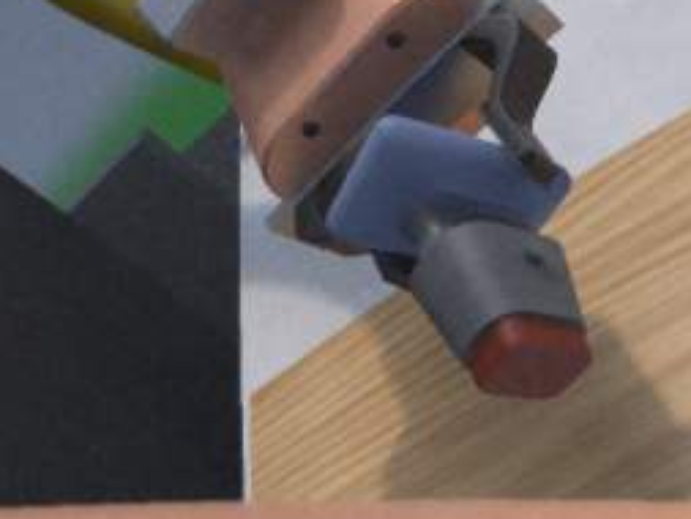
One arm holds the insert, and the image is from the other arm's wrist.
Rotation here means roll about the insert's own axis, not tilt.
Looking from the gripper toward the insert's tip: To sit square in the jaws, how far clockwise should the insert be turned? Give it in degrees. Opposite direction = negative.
-18
